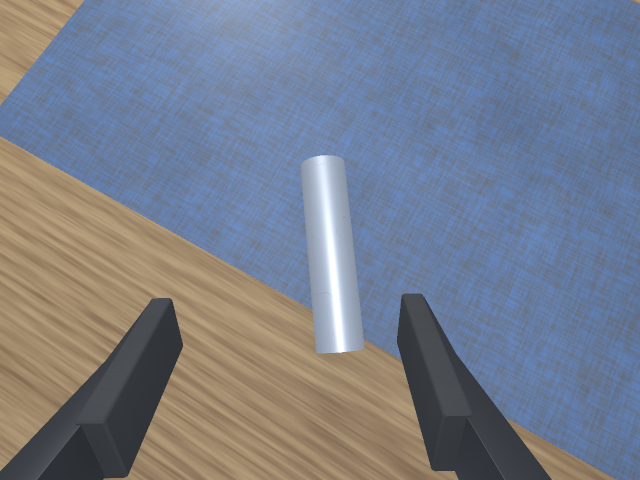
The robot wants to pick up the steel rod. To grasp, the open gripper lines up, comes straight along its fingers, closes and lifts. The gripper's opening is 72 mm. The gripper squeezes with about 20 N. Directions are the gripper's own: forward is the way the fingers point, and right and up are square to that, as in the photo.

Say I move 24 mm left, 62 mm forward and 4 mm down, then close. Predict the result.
A finger hits the steel rod on the way in.

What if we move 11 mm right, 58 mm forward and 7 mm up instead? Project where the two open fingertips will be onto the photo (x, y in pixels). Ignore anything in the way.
(241, 225) and (400, 222)

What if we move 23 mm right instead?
(250, 320) and (469, 316)

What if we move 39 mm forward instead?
(207, 261) and (380, 258)

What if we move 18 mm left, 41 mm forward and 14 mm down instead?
(171, 286) and (335, 283)
